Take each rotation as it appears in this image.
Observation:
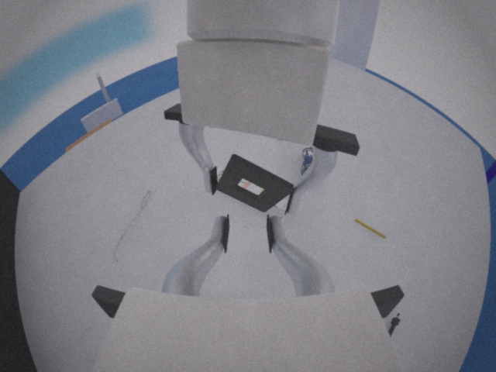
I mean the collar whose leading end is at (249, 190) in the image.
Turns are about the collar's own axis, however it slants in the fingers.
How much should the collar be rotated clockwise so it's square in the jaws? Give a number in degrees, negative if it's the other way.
-24

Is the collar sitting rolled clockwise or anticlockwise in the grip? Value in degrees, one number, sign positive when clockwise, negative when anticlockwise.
24
